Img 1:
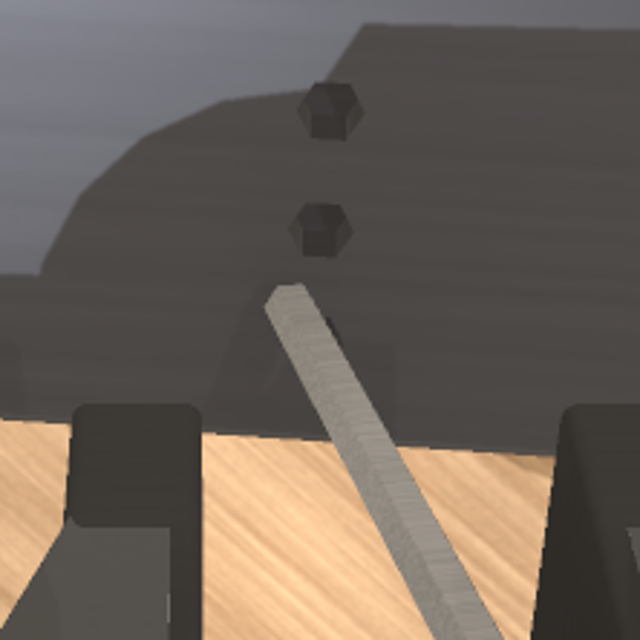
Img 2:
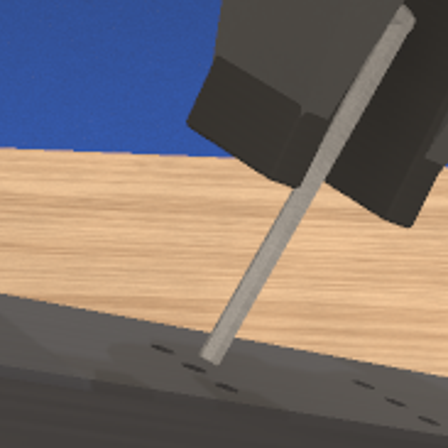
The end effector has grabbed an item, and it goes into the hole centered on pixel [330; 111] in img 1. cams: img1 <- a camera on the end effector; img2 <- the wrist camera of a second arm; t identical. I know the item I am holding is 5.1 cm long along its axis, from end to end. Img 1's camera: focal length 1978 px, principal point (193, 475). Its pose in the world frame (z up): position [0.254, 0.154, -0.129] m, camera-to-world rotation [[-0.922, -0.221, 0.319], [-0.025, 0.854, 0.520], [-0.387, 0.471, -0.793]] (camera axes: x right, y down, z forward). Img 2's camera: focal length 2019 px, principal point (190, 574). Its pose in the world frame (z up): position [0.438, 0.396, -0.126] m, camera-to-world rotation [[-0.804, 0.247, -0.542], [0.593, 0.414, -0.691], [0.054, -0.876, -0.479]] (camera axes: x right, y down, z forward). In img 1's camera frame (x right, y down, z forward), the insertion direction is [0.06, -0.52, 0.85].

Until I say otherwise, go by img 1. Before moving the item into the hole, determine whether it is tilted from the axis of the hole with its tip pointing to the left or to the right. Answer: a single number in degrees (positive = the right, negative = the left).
-15
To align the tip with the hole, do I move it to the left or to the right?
right
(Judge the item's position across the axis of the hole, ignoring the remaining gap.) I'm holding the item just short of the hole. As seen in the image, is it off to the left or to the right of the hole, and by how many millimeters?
To the left, 2.0 mm
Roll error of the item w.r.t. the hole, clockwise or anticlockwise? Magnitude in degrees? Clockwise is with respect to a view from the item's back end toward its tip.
anticlockwise, 2 degrees
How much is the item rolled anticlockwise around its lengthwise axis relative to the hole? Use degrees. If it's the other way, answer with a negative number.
2
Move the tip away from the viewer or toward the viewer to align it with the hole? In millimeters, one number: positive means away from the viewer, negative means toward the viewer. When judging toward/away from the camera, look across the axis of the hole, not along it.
-11.0
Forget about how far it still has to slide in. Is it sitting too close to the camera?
No
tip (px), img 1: (288, 304)
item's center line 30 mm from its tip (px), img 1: (445, 595)
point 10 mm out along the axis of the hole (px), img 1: (329, 182)
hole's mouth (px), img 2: (162, 349)
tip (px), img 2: (207, 360)
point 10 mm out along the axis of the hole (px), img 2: (186, 278)
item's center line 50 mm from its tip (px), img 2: (403, 17)
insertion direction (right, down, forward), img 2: [-0.32, 0.91, 0.28]
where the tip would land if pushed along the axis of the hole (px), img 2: (202, 376)
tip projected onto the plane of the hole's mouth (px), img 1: (289, 287)
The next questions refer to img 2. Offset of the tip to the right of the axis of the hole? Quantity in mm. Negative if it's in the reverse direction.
6.1
